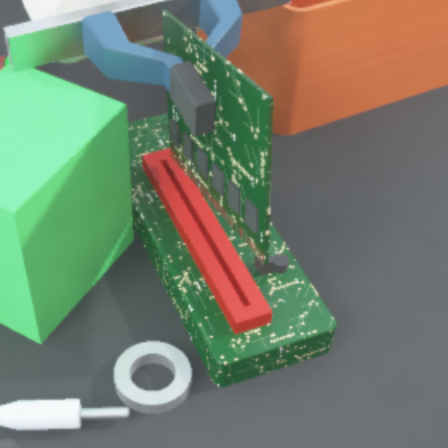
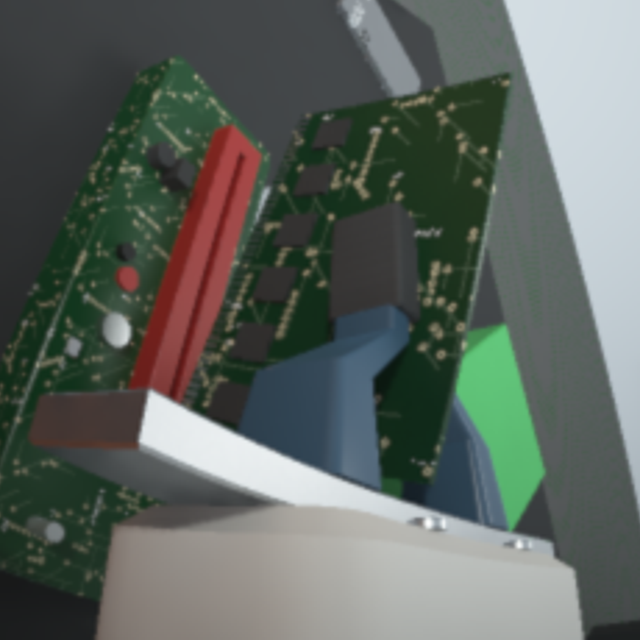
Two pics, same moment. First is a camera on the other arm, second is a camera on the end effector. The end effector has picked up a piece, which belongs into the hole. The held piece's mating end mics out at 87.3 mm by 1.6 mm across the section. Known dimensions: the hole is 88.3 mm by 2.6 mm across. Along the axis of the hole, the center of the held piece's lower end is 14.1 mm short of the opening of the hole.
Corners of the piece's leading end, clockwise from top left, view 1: (172, 159), (175, 158), (265, 260), (261, 261)
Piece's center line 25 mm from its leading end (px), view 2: (325, 256)
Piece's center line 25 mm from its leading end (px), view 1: (213, 146)
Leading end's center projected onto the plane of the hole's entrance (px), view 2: (200, 265)
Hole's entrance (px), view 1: (202, 226)
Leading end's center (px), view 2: (243, 257)
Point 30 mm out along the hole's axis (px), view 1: (204, 169)
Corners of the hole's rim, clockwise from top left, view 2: (239, 155), (245, 160), (165, 446), (157, 442)
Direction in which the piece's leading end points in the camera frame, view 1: [0.06, 0.76, 0.65]

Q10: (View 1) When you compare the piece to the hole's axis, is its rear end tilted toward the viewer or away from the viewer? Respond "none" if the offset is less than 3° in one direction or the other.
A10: Away
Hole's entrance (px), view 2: (205, 284)
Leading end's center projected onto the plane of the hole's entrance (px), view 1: (213, 230)
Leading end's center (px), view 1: (214, 205)
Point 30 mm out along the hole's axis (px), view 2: (304, 267)

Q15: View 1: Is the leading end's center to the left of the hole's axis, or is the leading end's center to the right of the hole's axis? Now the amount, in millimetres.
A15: 4.6 mm right

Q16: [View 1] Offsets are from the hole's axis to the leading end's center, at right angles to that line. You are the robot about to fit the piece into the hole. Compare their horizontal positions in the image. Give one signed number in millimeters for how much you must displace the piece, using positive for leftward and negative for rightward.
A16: +4.6 mm

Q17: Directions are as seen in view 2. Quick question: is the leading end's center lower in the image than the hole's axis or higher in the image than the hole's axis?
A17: Higher

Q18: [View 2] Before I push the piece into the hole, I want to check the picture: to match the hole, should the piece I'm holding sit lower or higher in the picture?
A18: lower
